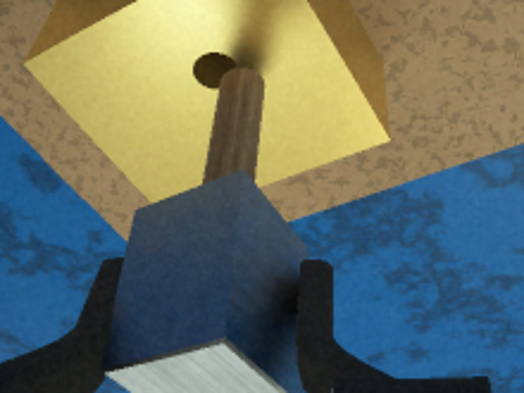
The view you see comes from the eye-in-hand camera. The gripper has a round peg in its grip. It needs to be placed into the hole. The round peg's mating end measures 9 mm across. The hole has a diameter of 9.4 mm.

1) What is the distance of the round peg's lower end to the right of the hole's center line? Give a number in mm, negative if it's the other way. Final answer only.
6

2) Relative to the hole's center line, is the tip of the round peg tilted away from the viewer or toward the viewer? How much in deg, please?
0 deg

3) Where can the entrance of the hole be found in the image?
(215, 71)

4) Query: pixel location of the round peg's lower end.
(243, 82)

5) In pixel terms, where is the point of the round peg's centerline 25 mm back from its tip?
(230, 170)

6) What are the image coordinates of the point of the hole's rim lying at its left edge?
(192, 67)

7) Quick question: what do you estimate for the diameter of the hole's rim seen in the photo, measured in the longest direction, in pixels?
46

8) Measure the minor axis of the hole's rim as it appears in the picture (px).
37

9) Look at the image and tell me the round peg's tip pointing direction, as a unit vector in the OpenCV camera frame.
[0.00, -0.72, 0.69]

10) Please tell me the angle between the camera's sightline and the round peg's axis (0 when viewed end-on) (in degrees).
38

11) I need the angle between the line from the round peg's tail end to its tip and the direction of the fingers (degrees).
16

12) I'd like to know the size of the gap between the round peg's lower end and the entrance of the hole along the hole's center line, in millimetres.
3

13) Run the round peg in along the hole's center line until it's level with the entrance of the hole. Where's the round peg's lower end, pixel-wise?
(244, 74)
